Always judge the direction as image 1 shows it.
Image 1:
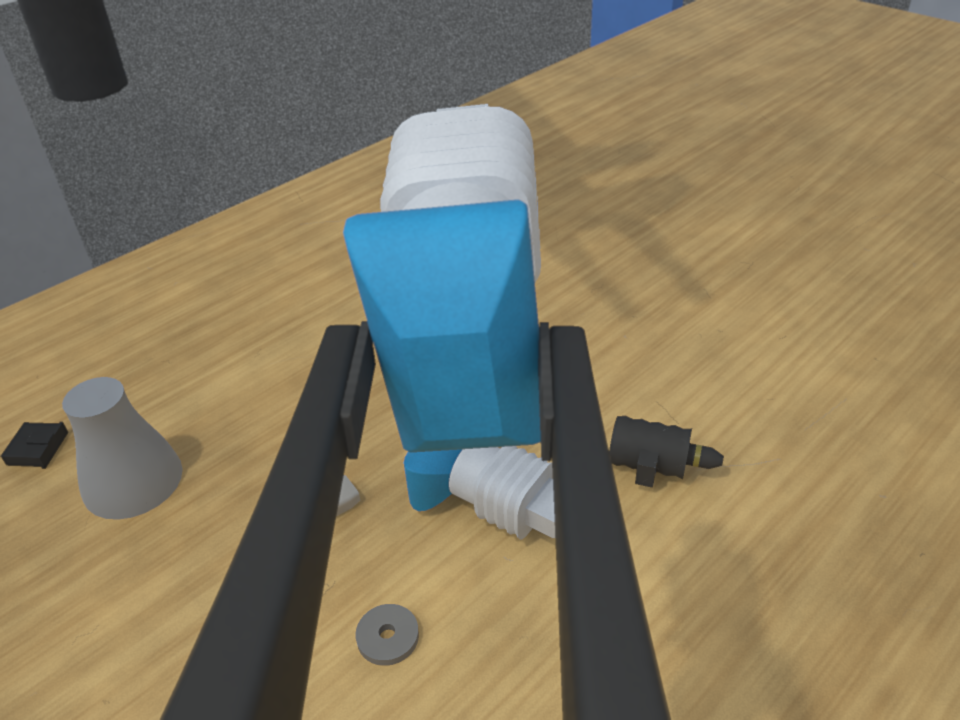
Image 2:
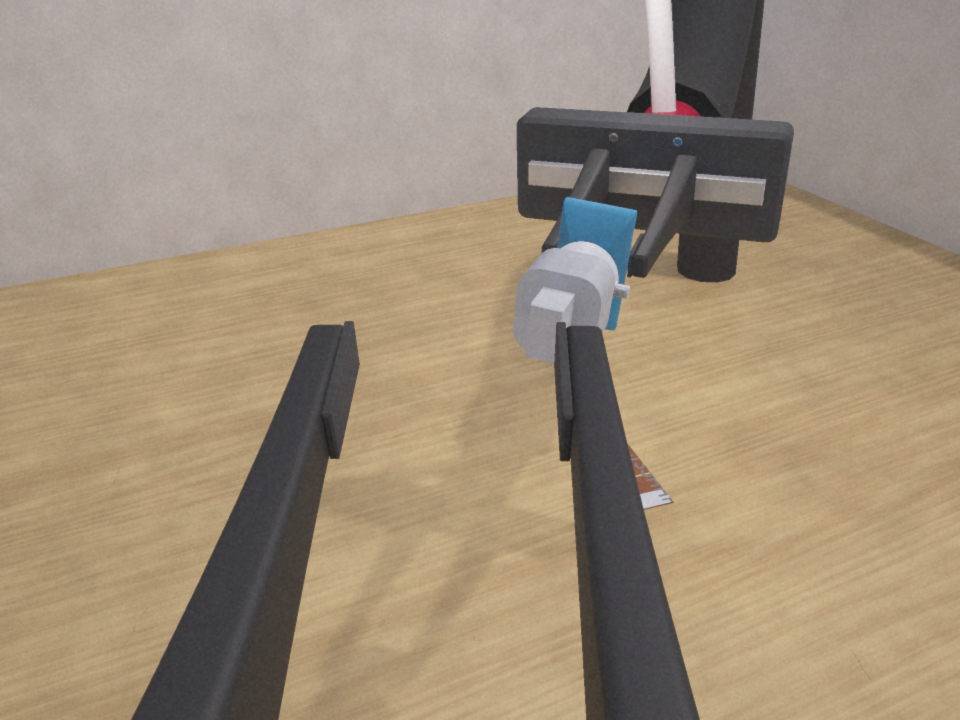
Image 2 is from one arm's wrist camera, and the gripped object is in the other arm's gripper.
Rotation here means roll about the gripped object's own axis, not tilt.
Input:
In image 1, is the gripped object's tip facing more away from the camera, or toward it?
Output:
Away

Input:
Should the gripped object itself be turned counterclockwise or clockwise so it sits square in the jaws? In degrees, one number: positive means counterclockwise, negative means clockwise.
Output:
-5.8
